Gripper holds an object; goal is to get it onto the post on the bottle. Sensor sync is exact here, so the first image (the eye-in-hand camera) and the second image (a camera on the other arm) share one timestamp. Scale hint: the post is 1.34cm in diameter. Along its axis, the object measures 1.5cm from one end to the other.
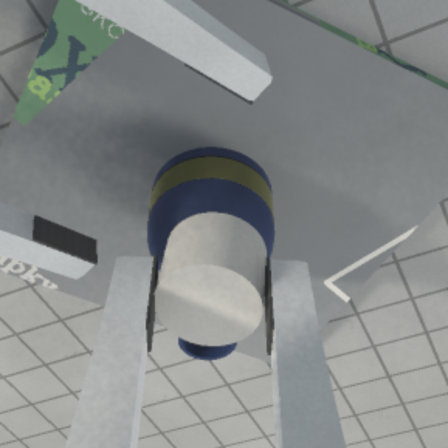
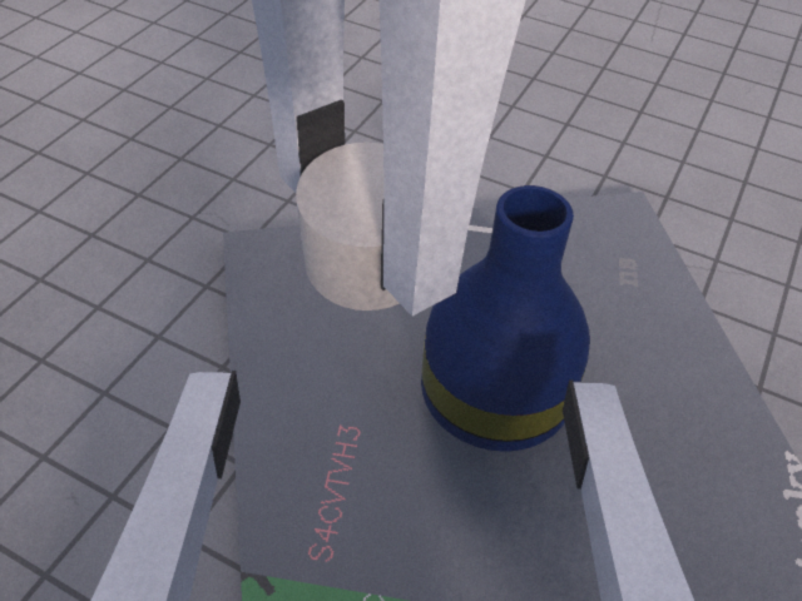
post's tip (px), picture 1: [207, 342]
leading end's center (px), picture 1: [216, 252]
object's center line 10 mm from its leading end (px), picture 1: [210, 287]
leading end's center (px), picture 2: [367, 259]
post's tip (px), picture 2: [535, 209]
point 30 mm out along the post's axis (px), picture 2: [568, 54]
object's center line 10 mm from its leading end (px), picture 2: [366, 216]
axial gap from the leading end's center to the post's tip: 6 mm
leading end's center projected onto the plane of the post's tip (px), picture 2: [367, 286]
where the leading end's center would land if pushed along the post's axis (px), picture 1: [217, 230]
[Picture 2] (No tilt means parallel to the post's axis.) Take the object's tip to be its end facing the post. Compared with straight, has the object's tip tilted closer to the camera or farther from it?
Farther from the camera.
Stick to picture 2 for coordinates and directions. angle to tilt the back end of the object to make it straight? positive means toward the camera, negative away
-7°
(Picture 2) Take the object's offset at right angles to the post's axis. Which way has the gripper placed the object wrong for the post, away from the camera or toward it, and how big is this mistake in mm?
Toward the camera, 23 mm.
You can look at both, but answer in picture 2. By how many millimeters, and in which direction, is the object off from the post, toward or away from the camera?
23 mm toward the camera
